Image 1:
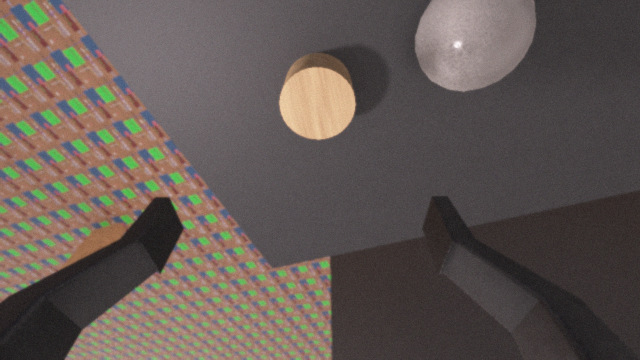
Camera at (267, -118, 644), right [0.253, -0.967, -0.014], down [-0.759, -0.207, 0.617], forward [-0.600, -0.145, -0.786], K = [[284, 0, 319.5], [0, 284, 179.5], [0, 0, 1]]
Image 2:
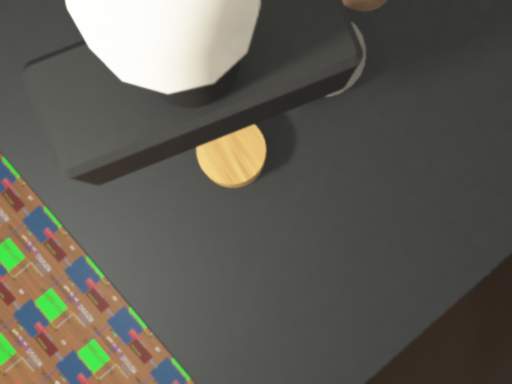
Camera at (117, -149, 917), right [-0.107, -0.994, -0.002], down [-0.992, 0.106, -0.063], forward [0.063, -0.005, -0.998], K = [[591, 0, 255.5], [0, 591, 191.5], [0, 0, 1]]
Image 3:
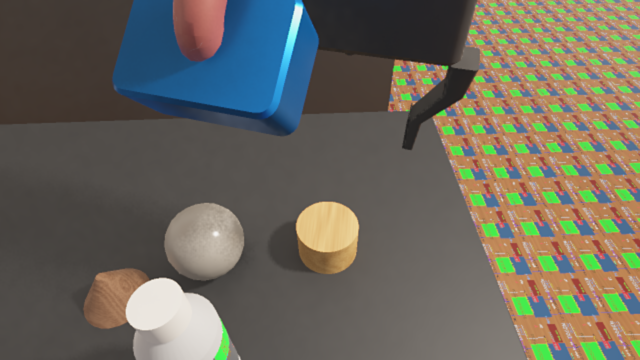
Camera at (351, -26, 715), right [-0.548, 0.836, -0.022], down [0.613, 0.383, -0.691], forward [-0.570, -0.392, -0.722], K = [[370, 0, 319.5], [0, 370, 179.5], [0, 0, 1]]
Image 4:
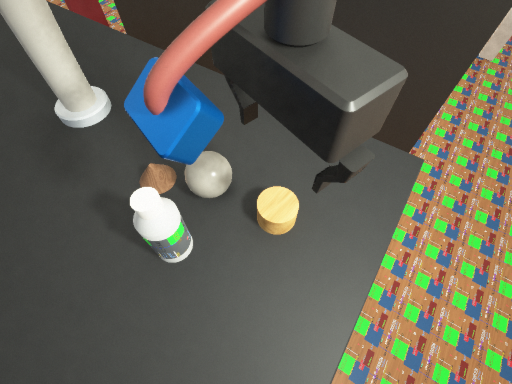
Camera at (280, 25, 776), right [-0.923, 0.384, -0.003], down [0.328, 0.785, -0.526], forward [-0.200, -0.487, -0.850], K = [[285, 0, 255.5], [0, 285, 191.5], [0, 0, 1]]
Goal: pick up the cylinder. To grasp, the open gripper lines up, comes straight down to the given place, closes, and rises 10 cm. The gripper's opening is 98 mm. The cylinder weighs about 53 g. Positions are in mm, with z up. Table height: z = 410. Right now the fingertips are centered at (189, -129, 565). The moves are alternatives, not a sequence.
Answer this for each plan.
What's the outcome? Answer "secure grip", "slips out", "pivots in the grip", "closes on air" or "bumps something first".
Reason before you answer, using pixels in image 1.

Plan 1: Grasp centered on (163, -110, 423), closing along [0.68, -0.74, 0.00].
Open fingertips: (236, 132) and (336, 81)
Their height above the table: 13 mm
Way in: a finger hits the cylinder at (333, 81).
Answer: bumps something first

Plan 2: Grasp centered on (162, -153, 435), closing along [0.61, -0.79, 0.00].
Open fingertips: (280, 147) and (391, 106)
Their height above the table: 25 mm
Way in: clear.
The fingers overlap it by 12 mm from their tips.
They meet a corner or a slope.
That's too steep for friction to hold.
Answer: slips out

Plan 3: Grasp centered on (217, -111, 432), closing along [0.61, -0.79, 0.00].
Open fingertips: (235, 71) and (364, 12)
Their height above the table: 22 mm
Way in: clear.
Between the pads: nothing. They close 5 mm to the side of it.
Answer: closes on air

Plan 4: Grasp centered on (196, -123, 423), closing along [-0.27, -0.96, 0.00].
Open fingertips: (247, 37) and (360, 104)
Their height above the table: 13 mm
Way in: clear.
The fingers overlap it by 23 mm from their tips.
Width at the pads: 55 mm
Once gripped, the pads press on it head-on.
Weight: about 53 g
Center of mass: (317, 96), 10 mm horizontally from the middle of where it's gripped
The pads can hold that.
Answer: secure grip

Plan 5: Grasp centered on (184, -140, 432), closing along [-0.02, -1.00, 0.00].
Open fingertips: (261, 80) and (382, 114)
Their height above the table: 22 mm
Way in: clear.
The fingers overlap it by 14 mm from their tips.
Width at the pads: 54 mm
Once gripped, the pads press on it head-on.
Weight: about 53 g
Center of mass: (317, 96), 2 mm horizontally from the middle of where it's gripped
The pads can hold that.
Answer: secure grip
